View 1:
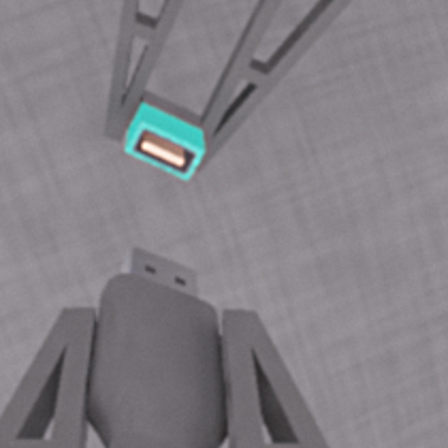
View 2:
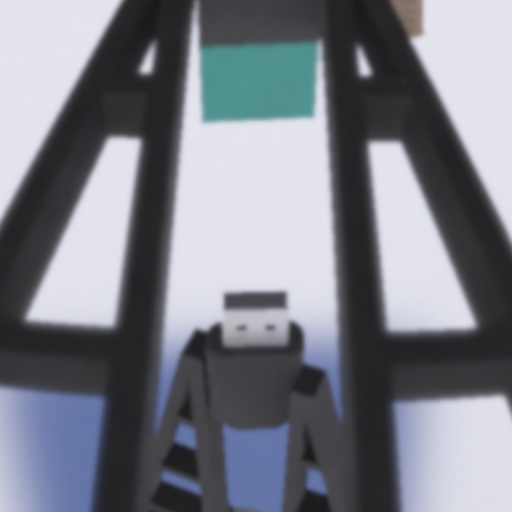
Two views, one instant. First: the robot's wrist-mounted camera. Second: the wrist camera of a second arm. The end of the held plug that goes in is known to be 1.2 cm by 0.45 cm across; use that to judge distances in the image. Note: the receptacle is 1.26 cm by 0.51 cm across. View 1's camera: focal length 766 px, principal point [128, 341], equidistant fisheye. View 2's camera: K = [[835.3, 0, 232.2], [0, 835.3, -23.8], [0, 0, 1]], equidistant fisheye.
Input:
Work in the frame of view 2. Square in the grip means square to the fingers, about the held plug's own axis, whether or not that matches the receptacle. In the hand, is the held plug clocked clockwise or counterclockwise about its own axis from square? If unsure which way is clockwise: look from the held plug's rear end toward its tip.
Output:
clockwise
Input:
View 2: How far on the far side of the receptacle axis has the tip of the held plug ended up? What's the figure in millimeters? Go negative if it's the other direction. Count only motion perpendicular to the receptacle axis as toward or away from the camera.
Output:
1.9
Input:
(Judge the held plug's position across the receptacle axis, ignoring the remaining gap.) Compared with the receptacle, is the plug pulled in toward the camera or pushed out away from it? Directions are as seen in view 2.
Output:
Pushed out
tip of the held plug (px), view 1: [159, 267]
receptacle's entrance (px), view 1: [164, 151]
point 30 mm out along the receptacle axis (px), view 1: [164, 212]
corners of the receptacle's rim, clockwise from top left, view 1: [144, 130], [195, 154], [184, 172], [134, 149]
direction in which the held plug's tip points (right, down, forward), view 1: [0.04, -0.60, 0.80]
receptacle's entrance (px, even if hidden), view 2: [256, 104]
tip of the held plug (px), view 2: [255, 299]
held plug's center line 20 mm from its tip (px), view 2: [255, 359]
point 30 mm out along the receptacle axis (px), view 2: [255, 245]
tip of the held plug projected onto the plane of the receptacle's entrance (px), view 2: [256, 96]
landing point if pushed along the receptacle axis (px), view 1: [161, 159]
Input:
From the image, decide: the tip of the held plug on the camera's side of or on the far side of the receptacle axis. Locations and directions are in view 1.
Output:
far side
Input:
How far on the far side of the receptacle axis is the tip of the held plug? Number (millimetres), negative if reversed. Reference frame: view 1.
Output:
1.8
